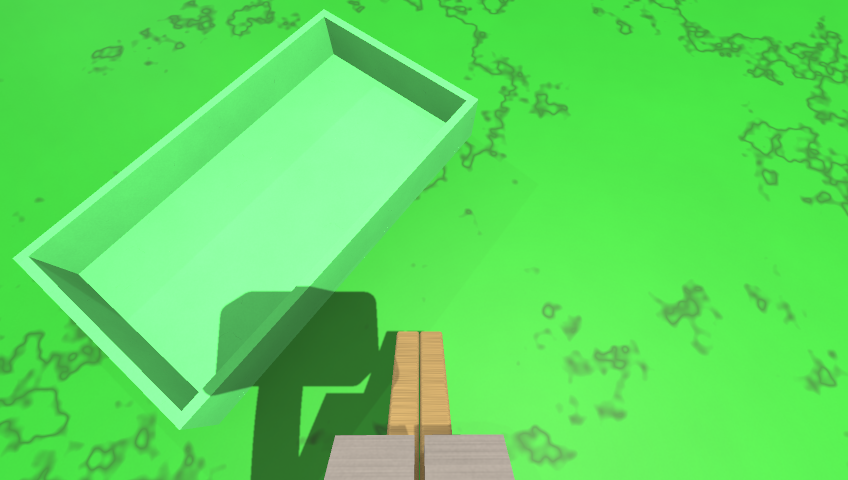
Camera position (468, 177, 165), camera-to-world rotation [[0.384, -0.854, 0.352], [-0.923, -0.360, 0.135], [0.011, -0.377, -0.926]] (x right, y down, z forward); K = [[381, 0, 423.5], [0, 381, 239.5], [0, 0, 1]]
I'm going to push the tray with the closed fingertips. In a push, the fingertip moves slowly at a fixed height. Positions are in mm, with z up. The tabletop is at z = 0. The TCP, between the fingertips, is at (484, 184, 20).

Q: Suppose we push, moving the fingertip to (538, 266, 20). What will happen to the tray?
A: It slides, and turns counterclockwise by about 15° (seen from above).

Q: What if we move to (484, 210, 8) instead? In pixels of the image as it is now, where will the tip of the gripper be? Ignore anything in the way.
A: (359, 323)
